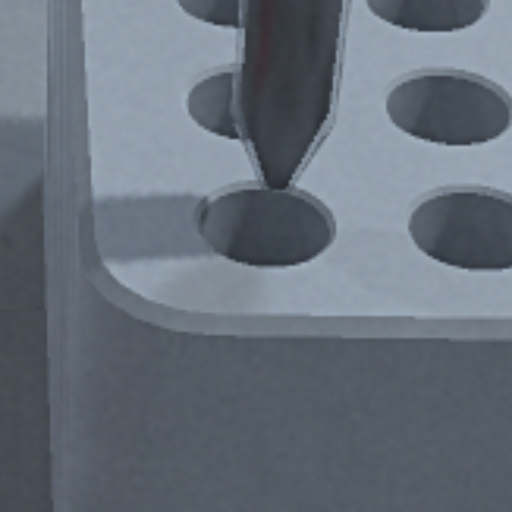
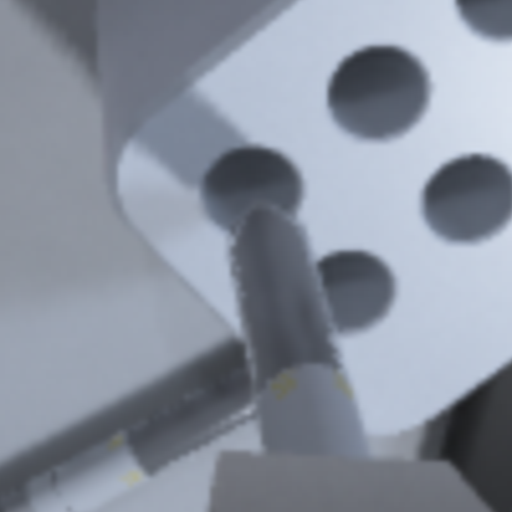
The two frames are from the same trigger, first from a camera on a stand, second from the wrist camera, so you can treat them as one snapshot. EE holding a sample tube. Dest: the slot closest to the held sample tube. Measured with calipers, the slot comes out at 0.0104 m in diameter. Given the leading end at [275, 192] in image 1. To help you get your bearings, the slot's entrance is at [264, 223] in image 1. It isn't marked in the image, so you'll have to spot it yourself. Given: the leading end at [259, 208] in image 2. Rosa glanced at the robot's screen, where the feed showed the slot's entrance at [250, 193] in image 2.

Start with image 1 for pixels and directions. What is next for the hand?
It's lined up and straight, so slide it straight in.
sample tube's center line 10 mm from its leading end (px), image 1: [286, 82]
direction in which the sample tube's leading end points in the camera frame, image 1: [-0.05, 0.70, 0.71]
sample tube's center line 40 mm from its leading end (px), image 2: [314, 441]
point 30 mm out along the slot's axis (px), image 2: [289, 351]
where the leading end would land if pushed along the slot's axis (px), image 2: [256, 195]
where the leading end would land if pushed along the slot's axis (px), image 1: [272, 221]
